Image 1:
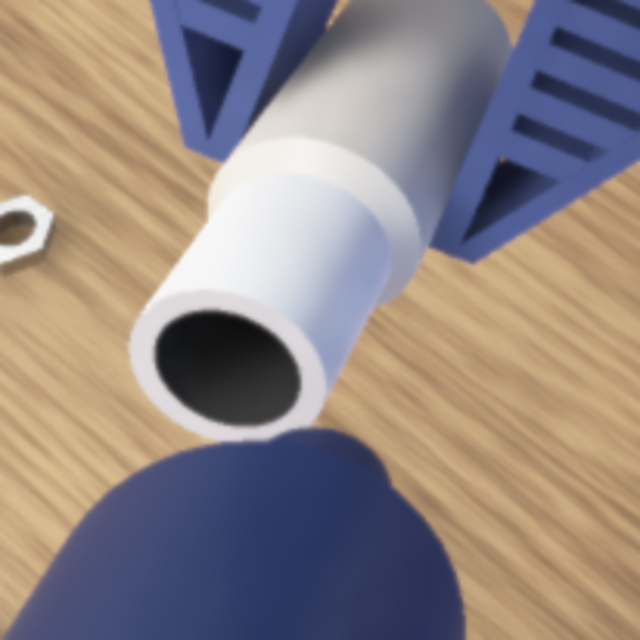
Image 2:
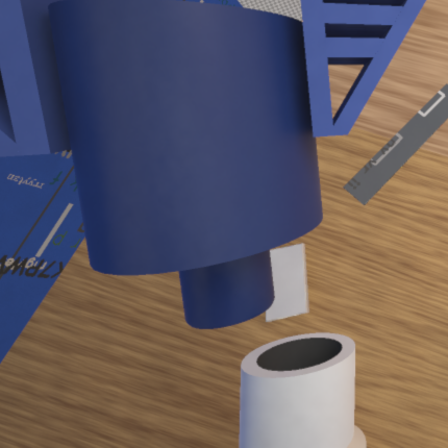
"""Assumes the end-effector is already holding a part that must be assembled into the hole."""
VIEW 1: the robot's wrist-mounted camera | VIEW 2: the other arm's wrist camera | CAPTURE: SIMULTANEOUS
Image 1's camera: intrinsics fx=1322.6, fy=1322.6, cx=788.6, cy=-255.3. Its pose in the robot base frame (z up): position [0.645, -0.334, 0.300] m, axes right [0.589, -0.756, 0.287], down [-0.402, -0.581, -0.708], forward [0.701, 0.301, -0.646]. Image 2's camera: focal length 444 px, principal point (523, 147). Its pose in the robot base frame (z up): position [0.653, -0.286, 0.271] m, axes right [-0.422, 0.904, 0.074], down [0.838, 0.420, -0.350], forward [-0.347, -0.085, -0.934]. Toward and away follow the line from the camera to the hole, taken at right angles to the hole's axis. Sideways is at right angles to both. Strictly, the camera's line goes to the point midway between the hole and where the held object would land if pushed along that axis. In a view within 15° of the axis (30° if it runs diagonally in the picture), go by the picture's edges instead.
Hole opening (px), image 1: (227, 369)
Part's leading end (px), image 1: (318, 490)
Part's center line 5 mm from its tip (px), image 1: (287, 560)
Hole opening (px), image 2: (301, 352)
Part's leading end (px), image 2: (232, 310)
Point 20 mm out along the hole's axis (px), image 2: (304, 192)
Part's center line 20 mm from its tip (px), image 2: (213, 151)
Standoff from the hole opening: 5 mm
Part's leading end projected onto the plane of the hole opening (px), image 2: (231, 353)
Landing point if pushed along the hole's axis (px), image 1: (354, 415)

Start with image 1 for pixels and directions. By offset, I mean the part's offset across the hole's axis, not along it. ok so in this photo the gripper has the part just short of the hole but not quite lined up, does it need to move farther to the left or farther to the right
farther to the left

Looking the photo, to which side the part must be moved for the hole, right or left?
Left

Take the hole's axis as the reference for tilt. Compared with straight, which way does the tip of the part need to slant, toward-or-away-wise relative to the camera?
Toward the camera

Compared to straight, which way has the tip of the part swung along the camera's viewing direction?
Away from the camera

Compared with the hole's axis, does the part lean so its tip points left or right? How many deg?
1° left

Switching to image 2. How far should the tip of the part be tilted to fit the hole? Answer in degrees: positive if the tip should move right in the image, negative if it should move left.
-6°

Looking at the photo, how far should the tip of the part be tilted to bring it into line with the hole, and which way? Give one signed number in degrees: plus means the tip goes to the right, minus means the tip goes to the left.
-6°
